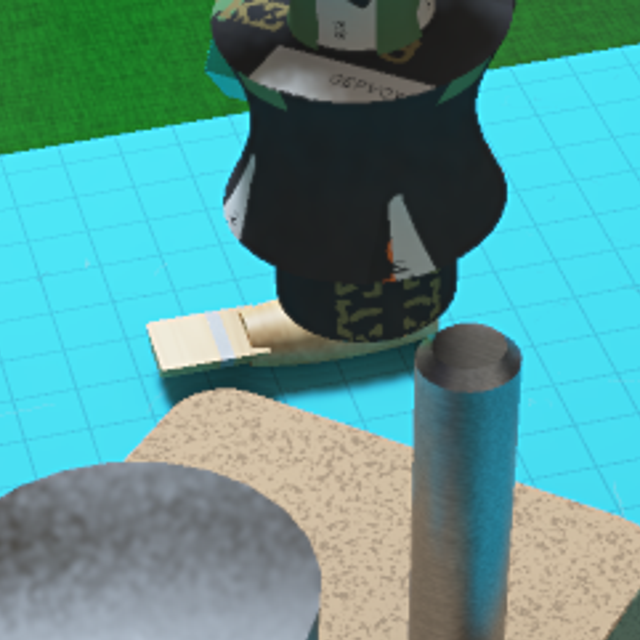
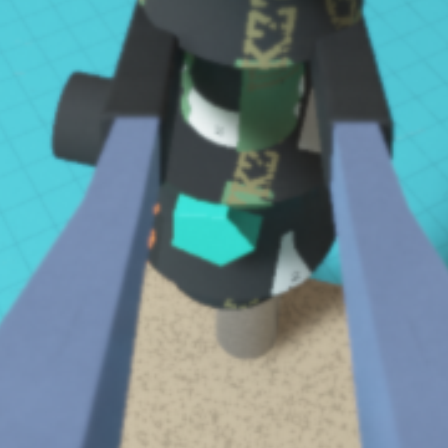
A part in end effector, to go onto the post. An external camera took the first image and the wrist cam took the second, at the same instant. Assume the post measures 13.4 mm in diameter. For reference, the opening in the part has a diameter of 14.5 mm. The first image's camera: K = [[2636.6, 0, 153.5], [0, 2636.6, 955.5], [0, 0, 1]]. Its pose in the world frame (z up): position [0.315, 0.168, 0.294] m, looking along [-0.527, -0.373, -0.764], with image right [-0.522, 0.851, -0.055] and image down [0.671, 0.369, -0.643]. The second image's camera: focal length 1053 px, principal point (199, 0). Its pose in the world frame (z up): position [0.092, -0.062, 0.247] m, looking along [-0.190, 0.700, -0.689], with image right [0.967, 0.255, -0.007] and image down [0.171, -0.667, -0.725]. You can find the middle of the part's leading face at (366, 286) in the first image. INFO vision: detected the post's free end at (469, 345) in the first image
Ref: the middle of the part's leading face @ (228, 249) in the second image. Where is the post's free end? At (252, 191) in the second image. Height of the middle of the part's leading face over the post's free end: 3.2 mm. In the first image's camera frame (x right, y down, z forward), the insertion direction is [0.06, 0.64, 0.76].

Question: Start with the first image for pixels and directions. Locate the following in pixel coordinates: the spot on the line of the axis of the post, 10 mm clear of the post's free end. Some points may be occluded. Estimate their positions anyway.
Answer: (472, 278)
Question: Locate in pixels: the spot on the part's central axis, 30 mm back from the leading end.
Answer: (362, 77)
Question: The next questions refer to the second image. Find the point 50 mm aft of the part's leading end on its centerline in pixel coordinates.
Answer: (245, 47)
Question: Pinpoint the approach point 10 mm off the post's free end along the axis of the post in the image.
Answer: (254, 157)
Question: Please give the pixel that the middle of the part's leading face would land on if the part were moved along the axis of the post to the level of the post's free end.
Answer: (228, 260)
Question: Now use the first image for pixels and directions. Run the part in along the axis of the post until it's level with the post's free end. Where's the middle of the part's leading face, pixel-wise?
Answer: (366, 307)
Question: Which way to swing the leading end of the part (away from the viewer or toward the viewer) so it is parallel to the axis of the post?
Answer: Toward
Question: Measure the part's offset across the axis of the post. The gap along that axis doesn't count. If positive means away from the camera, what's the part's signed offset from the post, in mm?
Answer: +7.7 mm
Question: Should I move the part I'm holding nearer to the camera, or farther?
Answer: I should move it nearer.
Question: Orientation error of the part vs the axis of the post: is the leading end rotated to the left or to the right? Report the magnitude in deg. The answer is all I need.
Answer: Right, 1 degree
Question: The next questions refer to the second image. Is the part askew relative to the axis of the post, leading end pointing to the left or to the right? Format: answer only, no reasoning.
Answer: Left
